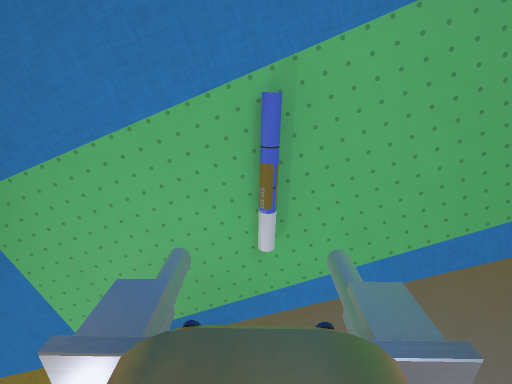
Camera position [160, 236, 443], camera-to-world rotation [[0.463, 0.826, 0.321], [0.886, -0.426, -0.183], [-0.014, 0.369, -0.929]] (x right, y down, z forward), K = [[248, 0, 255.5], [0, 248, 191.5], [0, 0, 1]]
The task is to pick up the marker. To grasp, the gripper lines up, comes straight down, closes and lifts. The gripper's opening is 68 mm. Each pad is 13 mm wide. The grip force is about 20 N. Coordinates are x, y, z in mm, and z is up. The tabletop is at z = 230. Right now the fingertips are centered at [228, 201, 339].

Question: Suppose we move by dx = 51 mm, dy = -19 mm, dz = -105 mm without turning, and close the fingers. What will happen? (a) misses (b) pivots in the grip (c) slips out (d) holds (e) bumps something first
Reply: d
